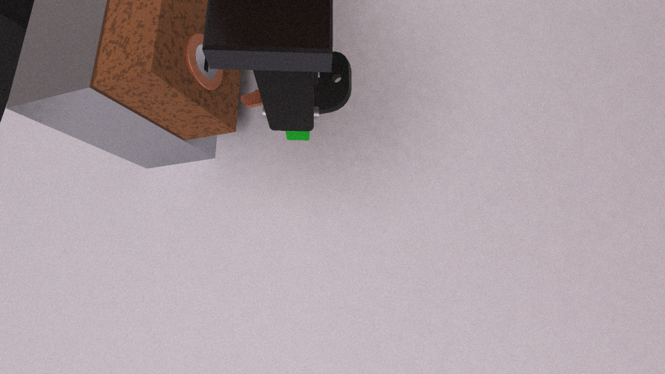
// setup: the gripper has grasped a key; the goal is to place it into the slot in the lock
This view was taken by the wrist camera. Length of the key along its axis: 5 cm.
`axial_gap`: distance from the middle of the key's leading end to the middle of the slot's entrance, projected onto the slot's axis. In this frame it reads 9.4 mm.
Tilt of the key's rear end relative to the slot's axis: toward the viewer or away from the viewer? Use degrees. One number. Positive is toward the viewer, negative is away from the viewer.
0

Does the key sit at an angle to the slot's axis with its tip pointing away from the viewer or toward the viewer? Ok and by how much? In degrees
0°

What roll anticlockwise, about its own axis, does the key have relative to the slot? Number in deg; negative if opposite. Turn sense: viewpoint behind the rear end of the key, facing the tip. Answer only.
0

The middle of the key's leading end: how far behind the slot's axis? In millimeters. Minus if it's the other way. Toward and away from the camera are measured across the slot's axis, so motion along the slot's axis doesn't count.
4.0

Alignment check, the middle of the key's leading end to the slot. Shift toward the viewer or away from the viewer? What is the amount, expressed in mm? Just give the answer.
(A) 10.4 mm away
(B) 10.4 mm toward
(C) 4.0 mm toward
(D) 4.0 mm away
C

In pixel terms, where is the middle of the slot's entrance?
(206, 61)

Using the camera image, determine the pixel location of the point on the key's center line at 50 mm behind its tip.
(349, 77)

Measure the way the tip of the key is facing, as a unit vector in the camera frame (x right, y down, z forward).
[-0.93, 0.10, 0.35]

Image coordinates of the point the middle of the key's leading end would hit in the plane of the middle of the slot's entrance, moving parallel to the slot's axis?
(223, 103)

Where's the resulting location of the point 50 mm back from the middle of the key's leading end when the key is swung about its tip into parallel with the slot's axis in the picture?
(349, 77)
